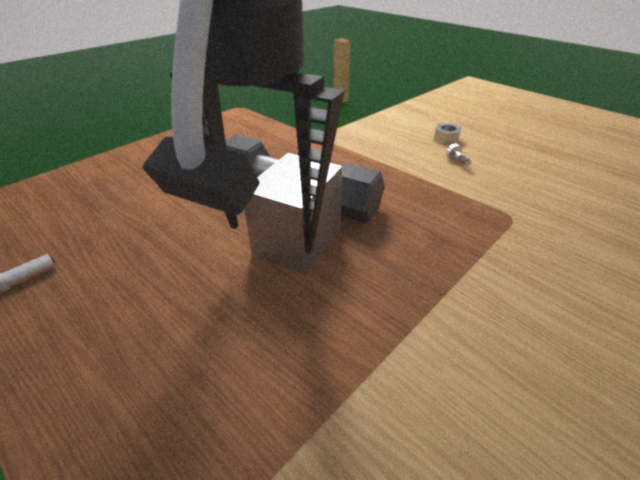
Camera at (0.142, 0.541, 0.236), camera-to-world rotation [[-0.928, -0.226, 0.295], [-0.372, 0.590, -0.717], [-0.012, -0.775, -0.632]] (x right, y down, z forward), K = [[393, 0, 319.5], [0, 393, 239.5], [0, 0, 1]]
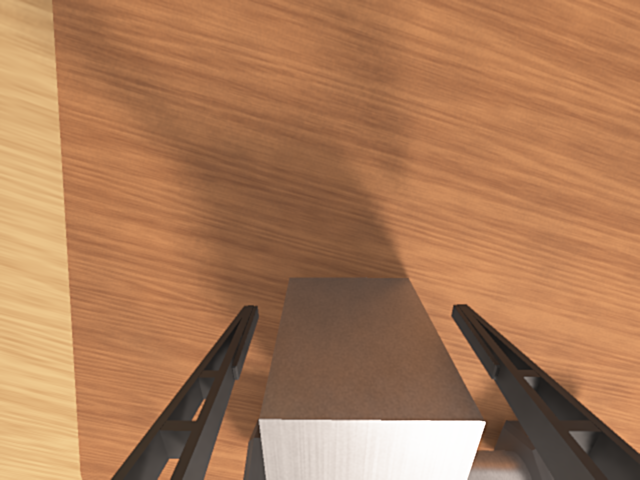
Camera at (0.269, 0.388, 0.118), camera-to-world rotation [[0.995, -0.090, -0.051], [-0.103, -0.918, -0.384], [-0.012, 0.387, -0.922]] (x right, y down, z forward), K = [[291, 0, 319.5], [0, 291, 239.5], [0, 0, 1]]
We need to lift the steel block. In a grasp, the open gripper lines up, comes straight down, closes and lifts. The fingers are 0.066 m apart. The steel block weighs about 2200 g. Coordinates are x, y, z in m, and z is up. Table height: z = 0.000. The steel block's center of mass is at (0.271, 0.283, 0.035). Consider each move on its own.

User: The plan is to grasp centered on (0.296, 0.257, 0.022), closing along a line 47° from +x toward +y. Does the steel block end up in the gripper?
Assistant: No.

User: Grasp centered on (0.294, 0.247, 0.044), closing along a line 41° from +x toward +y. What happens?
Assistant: It slips out of the fingers as they lift.
